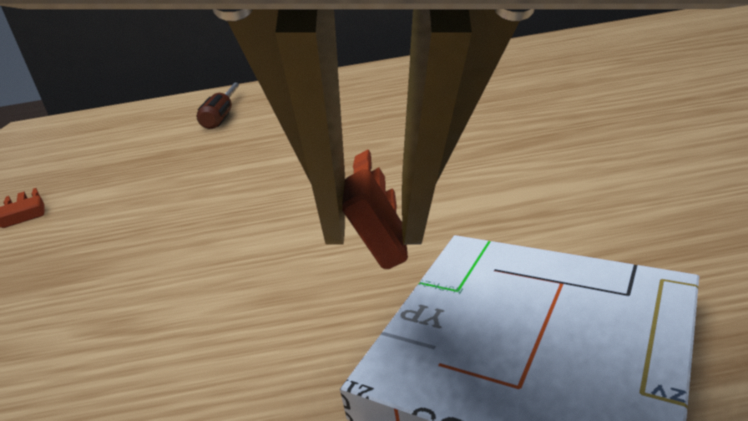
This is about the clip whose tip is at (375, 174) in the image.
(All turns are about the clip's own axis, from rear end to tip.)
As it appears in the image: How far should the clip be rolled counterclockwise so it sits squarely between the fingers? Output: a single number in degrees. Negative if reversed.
-30

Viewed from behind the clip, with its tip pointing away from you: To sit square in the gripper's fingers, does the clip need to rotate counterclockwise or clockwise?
Clockwise

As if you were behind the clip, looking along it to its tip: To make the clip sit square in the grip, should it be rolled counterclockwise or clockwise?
Clockwise

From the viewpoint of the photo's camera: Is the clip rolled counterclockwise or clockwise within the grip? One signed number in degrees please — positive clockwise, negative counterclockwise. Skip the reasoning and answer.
-30

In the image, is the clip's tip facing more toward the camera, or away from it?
Away
